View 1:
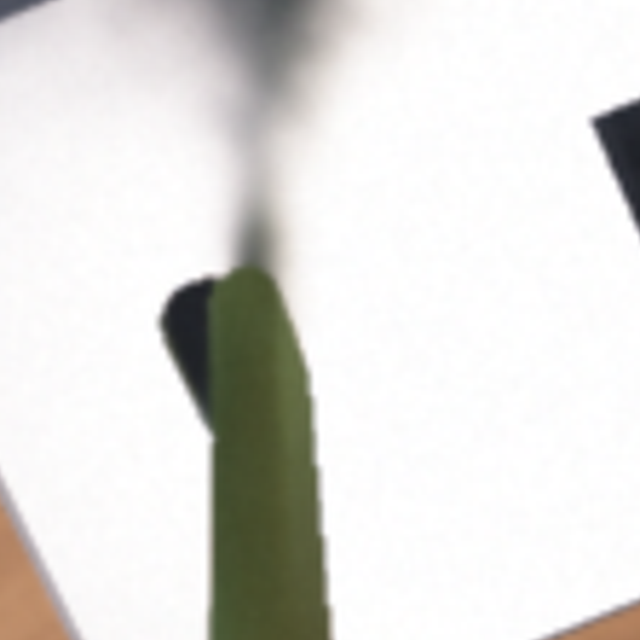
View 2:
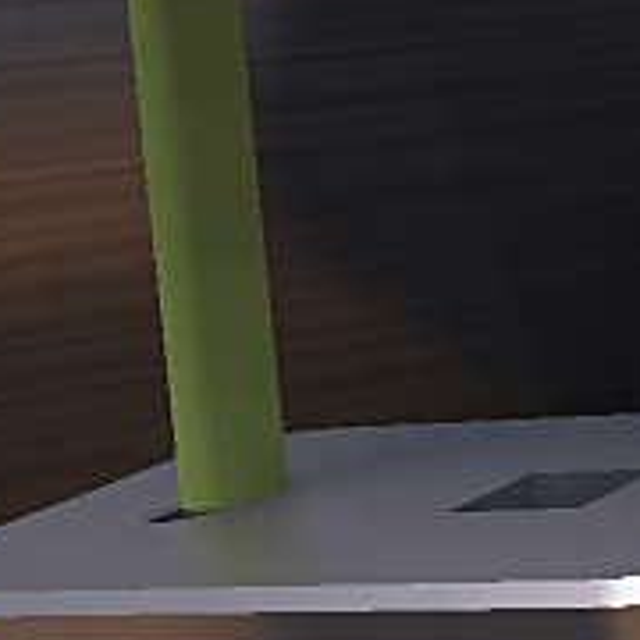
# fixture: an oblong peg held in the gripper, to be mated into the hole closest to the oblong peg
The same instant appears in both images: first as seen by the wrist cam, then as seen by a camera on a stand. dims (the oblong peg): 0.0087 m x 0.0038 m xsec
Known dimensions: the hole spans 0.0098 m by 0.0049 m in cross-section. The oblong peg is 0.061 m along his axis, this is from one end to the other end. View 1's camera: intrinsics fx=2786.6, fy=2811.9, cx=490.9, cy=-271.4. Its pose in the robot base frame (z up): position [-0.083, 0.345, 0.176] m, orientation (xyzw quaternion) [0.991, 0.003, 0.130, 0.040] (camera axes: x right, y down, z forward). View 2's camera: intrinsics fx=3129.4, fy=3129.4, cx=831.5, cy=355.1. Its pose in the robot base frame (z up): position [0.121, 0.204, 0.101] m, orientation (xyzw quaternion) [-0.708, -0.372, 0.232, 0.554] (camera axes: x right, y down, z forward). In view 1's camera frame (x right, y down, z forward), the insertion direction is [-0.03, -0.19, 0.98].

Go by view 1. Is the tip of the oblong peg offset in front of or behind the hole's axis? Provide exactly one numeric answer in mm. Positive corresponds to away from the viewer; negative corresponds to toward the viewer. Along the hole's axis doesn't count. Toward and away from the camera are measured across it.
-2
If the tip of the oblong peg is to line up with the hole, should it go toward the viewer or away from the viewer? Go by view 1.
away
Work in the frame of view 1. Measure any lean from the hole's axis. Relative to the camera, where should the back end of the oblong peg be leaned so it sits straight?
Away from the camera
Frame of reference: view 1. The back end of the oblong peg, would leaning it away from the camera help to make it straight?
Yes
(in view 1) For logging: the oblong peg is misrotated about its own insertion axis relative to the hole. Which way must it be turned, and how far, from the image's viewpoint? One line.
counterclockwise 3 degrees
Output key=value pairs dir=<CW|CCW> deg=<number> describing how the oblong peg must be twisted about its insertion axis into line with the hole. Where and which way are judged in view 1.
dir=CCW deg=3
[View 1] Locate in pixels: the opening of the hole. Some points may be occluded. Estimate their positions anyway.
[227, 363]
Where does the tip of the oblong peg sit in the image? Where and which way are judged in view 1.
[263, 340]
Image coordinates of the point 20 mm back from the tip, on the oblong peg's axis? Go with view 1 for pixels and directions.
[268, 491]
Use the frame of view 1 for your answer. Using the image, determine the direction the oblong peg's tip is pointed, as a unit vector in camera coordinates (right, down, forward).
[-0.09, -0.14, 0.99]
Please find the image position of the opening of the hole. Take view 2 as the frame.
[203, 502]
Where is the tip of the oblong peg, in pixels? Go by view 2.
[235, 494]
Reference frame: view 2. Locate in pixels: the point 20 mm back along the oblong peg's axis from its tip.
[204, 200]
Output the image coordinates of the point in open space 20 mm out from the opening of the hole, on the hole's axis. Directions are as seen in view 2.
[149, 211]
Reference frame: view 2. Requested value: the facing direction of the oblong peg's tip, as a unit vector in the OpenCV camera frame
[0.07, 0.98, 0.19]
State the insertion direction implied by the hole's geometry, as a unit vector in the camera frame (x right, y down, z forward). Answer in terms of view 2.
[0.14, 0.98, 0.17]
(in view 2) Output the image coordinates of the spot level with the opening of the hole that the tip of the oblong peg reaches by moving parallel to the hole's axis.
[236, 499]
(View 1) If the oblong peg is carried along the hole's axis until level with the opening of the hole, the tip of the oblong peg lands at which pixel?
[263, 337]
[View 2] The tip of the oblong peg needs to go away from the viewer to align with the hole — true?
yes
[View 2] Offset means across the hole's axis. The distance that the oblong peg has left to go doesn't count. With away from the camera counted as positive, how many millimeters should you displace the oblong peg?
1 mm
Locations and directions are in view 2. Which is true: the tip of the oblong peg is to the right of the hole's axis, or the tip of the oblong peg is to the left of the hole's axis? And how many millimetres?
2 mm right
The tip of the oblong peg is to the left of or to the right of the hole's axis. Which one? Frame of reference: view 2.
right
